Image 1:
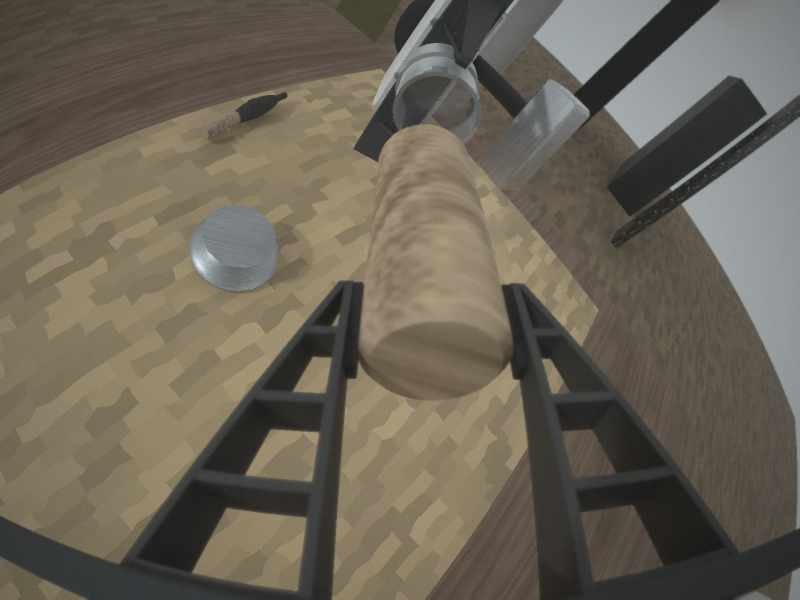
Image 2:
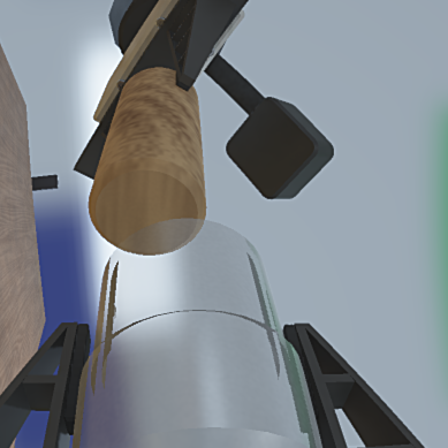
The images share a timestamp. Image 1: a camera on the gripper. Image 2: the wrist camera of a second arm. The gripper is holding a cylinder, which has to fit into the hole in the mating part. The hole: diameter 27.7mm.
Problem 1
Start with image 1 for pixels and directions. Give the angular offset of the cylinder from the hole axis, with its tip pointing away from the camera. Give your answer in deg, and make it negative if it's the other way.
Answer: +0.9
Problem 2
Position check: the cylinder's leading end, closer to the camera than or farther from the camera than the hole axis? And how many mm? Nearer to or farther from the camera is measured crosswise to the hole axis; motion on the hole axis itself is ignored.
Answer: farther, 6.7 mm
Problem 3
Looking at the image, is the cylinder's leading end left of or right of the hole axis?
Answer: left
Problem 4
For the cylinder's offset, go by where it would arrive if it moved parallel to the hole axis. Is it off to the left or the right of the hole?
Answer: left
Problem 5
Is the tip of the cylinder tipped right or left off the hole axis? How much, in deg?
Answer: left, 4.3°
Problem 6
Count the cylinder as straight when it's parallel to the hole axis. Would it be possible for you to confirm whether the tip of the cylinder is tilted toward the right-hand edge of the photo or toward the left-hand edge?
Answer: It is tilted toward the left-hand edge.
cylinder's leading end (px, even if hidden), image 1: (423, 163)
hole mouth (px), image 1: (436, 113)
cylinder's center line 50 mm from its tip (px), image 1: (431, 272)
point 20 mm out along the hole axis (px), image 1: (435, 135)
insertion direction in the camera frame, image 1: [0.10, -0.74, 0.67]
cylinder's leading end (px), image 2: (146, 214)
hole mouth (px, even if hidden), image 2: (184, 289)
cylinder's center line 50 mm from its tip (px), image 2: (156, 127)
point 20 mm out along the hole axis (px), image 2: (180, 231)
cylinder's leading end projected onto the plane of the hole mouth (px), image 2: (145, 286)
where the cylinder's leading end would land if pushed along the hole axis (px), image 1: (426, 129)
